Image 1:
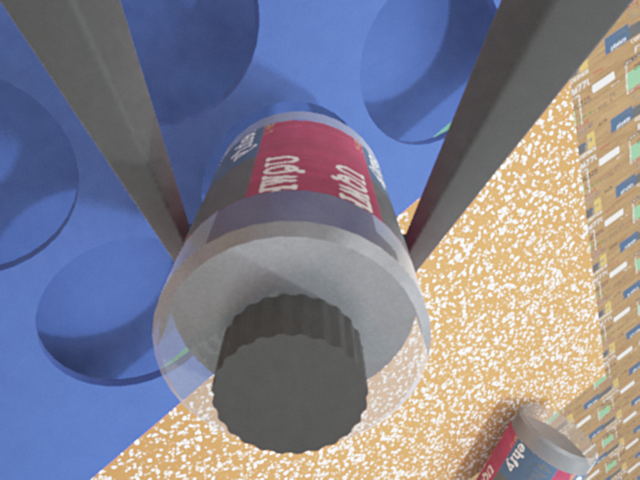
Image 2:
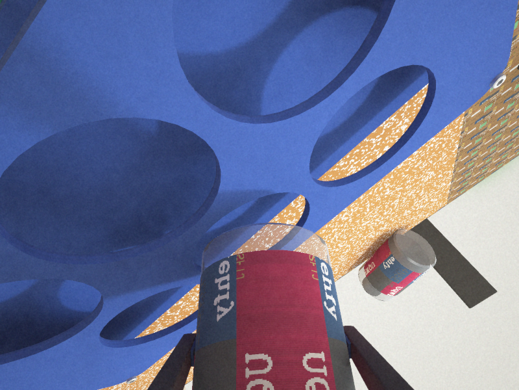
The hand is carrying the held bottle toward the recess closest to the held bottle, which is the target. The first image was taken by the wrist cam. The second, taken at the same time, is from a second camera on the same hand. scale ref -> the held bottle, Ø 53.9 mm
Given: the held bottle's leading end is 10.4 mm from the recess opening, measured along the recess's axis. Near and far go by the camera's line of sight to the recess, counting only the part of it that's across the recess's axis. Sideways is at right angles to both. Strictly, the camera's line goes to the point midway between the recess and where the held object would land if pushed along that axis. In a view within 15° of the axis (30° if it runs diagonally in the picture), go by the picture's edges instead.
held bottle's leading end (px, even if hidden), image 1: (299, 191)
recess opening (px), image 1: (287, 187)
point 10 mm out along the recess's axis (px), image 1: (298, 198)
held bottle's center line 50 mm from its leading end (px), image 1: (296, 268)
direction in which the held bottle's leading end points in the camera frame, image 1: [-0.01, -0.43, 0.90]
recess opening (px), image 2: (254, 237)
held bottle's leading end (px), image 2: (265, 253)
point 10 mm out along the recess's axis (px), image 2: (264, 255)
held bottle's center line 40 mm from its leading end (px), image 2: (271, 354)
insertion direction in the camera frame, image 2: [-0.45, -0.71, 0.53]
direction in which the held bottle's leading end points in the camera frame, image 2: [-0.04, -0.79, 0.61]
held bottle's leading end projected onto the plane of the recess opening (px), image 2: (254, 234)
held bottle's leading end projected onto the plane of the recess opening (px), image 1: (287, 180)
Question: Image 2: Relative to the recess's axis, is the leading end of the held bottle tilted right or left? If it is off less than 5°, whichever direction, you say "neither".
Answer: right
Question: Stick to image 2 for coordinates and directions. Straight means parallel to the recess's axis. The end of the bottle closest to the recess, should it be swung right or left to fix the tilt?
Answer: It should be swung left.
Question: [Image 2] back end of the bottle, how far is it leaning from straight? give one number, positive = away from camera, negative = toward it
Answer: -7°
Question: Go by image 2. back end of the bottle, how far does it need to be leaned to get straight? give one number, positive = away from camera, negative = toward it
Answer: +7°
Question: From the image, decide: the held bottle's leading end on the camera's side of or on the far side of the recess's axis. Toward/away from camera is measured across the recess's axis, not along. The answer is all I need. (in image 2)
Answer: camera's side
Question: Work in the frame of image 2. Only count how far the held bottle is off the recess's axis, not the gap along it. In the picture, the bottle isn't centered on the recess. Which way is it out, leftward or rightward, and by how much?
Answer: Rightward, 0.7 mm
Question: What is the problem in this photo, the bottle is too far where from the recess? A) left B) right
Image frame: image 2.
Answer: B
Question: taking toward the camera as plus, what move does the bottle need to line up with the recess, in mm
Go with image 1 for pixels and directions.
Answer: -1.8 mm
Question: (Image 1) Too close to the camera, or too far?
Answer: Too close.
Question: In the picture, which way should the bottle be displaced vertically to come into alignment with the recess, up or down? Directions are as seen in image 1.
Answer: Down
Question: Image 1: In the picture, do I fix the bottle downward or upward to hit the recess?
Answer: Fix it downward in the picture.
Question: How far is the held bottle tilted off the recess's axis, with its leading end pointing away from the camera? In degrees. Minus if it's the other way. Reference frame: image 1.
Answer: 18
